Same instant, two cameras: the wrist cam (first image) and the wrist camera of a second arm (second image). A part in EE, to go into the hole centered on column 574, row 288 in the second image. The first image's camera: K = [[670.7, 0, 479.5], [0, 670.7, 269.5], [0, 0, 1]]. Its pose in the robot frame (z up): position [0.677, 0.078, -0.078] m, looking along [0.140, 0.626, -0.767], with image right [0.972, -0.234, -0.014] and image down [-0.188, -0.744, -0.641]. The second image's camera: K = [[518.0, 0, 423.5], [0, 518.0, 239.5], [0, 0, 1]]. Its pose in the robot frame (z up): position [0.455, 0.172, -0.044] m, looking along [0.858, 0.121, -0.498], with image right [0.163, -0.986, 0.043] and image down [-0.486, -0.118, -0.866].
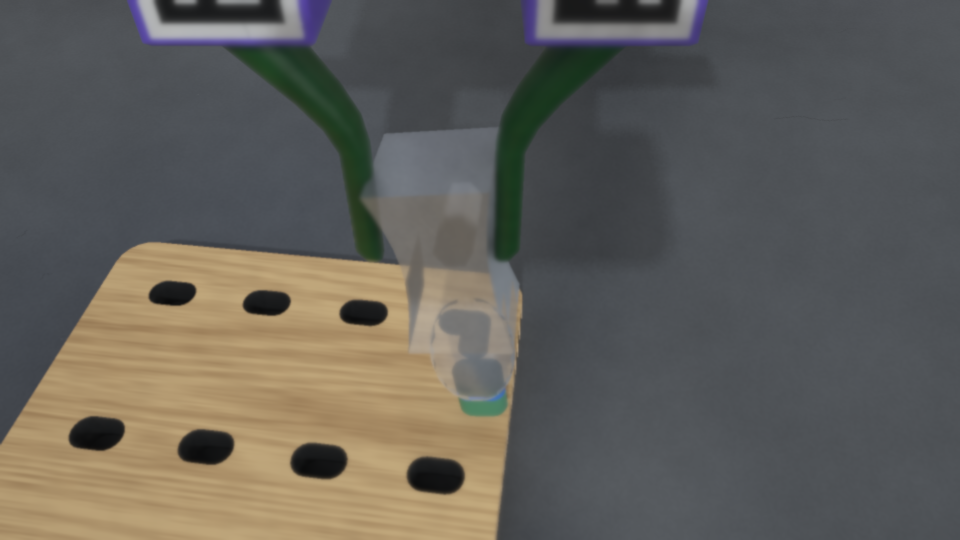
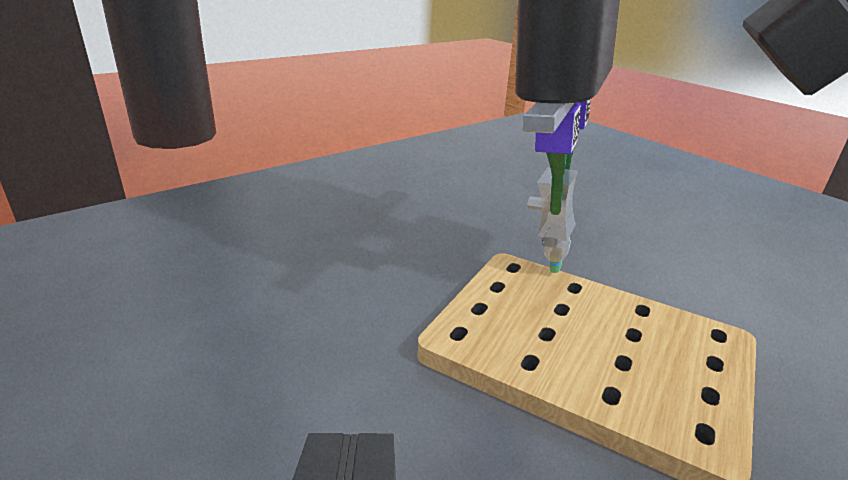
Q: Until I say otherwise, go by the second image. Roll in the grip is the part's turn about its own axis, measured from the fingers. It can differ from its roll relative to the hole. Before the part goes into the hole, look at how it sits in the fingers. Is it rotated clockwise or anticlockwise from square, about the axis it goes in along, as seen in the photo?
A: It's rotated clockwise from square.

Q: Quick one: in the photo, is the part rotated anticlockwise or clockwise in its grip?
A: It's rotated clockwise in its grip.

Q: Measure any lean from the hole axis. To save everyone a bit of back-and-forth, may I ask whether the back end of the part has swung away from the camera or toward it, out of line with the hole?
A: Toward

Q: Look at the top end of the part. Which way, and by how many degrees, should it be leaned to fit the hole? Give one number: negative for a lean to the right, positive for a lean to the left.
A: -8°

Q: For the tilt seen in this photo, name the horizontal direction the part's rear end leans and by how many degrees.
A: Left, 8°

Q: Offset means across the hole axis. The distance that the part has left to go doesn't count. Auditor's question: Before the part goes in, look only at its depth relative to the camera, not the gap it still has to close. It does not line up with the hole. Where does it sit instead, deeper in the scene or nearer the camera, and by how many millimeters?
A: Deeper in the scene, 9 mm

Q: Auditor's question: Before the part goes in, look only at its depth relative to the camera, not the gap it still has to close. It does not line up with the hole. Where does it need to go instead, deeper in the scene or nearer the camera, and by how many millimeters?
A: Nearer the camera, 9 mm
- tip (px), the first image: (484, 405)
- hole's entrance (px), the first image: (435, 475)
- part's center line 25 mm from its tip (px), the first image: (464, 311)
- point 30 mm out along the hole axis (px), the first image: (421, 388)
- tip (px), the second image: (555, 268)
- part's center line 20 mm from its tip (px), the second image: (556, 236)
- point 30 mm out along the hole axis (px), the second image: (586, 236)
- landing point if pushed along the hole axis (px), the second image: (554, 273)
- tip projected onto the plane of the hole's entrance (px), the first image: (484, 414)
